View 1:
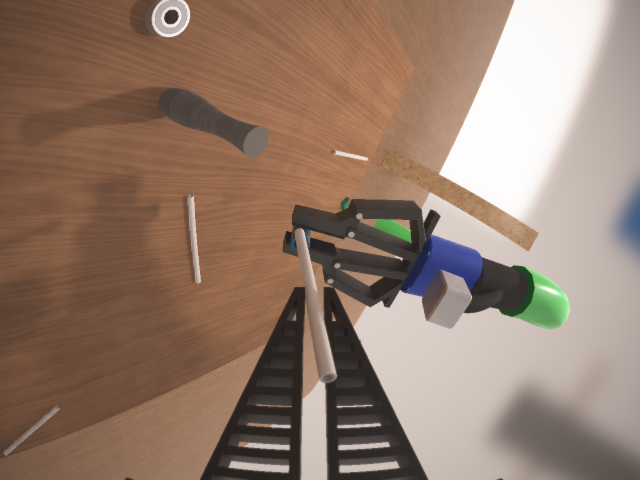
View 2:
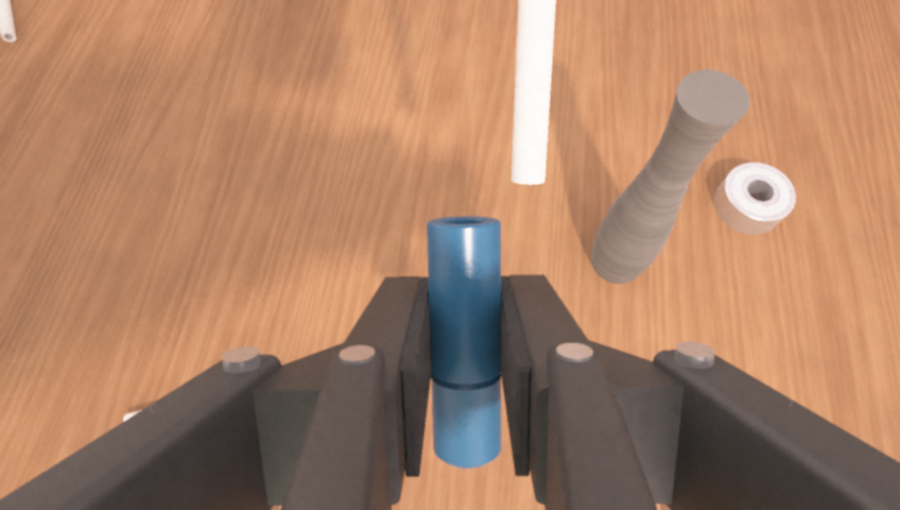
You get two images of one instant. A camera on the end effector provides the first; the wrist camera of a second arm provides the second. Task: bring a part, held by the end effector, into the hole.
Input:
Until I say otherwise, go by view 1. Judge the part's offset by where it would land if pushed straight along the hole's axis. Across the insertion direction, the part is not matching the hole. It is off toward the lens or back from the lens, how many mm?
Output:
Toward the lens, 12.7 mm.
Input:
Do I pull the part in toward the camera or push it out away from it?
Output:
Push it out away from the camera, 12.7 mm.
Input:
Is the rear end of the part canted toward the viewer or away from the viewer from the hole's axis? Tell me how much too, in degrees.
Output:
0°
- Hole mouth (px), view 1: (299, 245)
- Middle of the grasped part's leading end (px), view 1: (299, 232)
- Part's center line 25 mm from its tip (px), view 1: (303, 252)
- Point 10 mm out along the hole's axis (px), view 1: (299, 252)
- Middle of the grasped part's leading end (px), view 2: (527, 180)
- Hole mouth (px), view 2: (463, 220)
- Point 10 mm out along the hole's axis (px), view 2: (462, 165)
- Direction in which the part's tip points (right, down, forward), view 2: [0.00, 0.95, 0.32]
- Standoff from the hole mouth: 6.7 mm
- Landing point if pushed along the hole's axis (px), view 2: (527, 216)
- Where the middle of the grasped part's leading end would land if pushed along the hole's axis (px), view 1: (299, 228)
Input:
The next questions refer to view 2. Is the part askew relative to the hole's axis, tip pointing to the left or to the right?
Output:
Left
